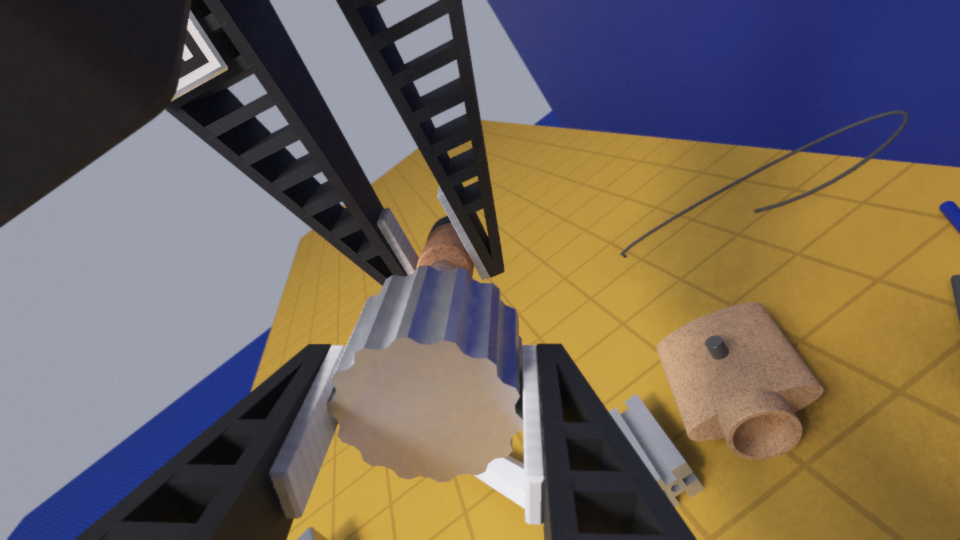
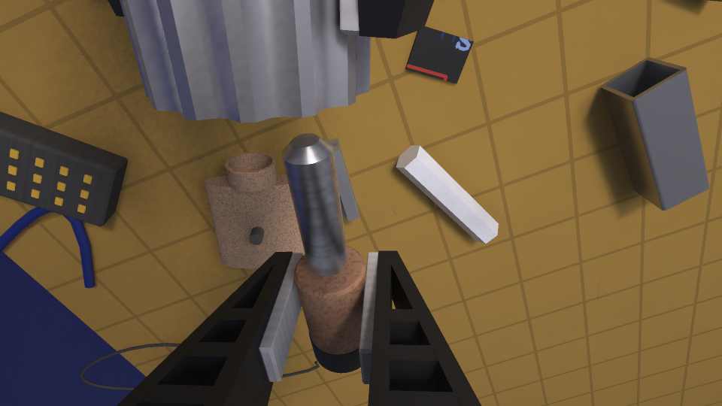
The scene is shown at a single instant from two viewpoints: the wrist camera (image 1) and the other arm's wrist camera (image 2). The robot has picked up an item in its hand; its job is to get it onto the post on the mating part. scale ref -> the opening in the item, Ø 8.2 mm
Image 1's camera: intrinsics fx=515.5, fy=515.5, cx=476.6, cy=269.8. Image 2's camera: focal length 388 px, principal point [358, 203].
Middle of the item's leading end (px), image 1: [440, 335]
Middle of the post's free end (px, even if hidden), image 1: [429, 324]
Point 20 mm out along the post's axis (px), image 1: [412, 382]
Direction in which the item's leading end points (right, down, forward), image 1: [0.06, -0.50, 0.87]
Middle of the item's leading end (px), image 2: [263, 86]
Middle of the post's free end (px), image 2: [305, 140]
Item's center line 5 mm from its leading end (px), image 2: [259, 47]
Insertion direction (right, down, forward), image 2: [0.08, 0.78, 0.62]
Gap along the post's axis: 8.8 mm
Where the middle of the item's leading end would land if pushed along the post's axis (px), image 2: [277, 143]
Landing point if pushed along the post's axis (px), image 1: [446, 313]

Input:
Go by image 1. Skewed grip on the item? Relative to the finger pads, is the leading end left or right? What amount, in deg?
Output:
0 degrees

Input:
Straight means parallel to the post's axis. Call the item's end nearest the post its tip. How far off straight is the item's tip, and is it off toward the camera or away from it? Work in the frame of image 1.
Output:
9°, toward the camera

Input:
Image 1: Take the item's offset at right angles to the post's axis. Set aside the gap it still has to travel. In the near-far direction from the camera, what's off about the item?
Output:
It's too near the camera.

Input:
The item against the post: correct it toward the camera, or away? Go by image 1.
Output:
away

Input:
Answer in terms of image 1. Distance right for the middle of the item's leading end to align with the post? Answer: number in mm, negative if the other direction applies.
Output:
-2.6
